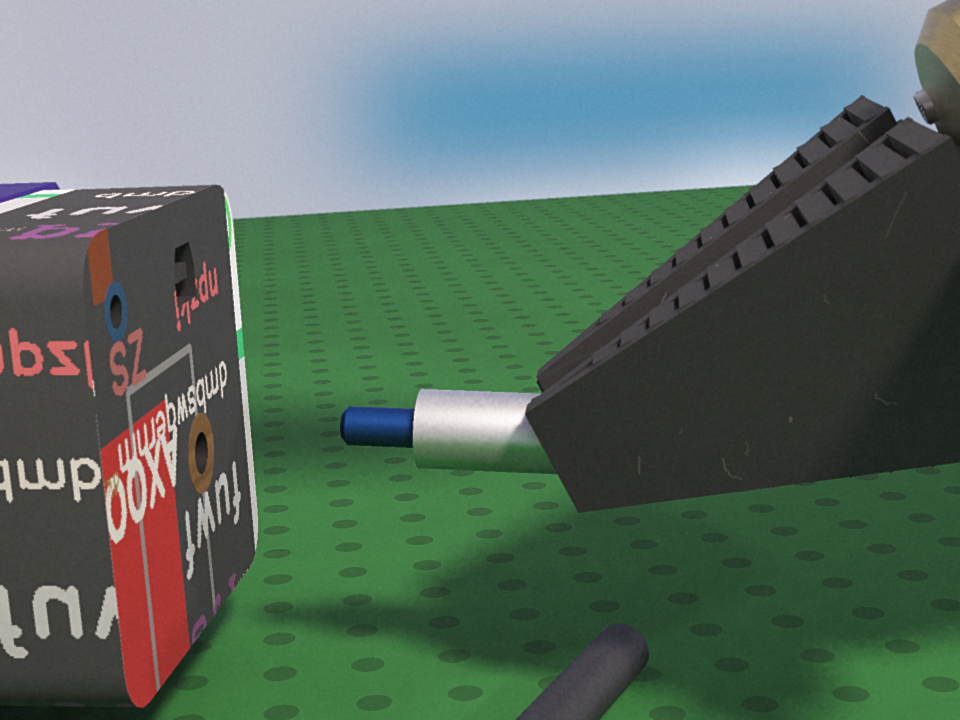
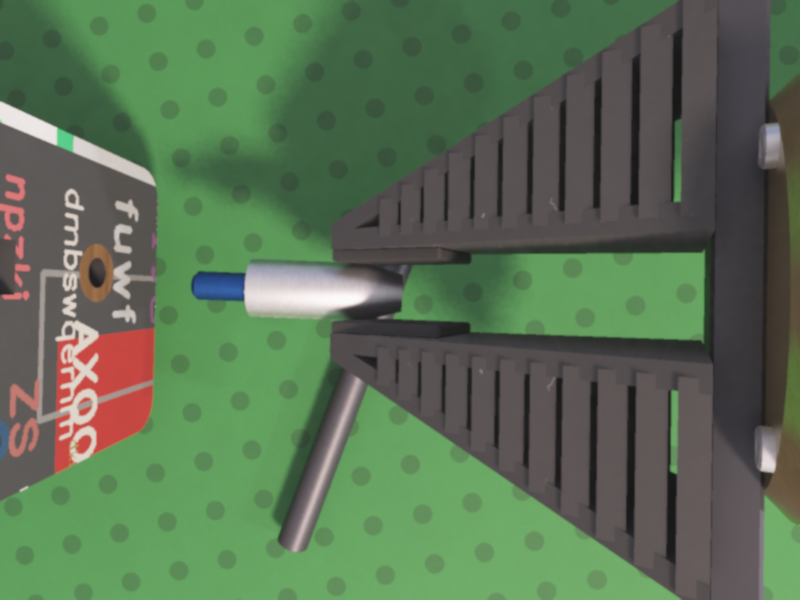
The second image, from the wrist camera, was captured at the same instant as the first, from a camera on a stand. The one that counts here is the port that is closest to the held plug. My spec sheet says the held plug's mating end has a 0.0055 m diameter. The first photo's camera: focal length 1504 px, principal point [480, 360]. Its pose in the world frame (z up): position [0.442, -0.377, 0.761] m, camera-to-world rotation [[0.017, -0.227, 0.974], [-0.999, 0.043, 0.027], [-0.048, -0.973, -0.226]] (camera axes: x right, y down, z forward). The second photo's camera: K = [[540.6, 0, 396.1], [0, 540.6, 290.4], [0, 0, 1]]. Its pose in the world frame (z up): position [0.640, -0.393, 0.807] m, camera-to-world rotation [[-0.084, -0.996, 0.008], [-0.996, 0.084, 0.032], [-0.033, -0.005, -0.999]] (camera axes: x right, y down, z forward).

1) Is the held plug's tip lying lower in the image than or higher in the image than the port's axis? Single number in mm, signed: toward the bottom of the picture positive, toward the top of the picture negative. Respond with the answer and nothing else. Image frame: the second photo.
2.0
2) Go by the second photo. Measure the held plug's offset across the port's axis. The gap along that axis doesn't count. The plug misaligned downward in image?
Yes
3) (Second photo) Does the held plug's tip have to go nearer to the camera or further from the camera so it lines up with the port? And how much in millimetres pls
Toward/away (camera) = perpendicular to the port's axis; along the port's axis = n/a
4.5 mm further
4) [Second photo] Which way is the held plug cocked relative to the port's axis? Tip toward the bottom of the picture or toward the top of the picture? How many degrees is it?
1° up
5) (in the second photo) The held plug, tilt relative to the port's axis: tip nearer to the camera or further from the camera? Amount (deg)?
3° nearer
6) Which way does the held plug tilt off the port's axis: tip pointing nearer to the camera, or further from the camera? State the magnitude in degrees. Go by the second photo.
3° nearer
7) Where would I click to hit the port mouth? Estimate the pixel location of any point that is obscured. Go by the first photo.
[201, 453]
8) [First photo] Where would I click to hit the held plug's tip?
[343, 425]
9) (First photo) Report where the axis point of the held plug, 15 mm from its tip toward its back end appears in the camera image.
[448, 429]
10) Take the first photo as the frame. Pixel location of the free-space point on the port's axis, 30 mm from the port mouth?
[405, 450]
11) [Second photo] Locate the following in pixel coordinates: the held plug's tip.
[194, 285]
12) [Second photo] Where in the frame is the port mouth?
[97, 272]
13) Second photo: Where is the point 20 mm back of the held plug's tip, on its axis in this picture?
[299, 289]
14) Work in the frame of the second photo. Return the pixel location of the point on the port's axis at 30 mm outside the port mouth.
[245, 276]
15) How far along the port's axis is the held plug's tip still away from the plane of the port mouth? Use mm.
21.7 mm
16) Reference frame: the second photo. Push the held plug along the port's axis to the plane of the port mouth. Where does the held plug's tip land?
[83, 282]
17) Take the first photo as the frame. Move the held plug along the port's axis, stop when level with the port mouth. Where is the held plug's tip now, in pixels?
[194, 427]
